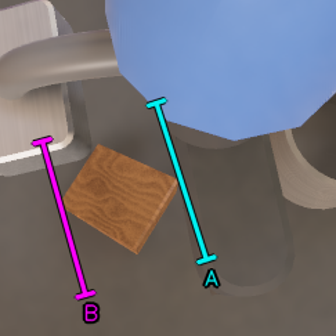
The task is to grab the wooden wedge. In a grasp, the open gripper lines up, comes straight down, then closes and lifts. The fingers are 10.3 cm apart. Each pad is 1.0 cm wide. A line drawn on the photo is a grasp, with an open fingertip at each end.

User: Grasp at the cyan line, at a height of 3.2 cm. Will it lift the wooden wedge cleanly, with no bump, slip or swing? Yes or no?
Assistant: No
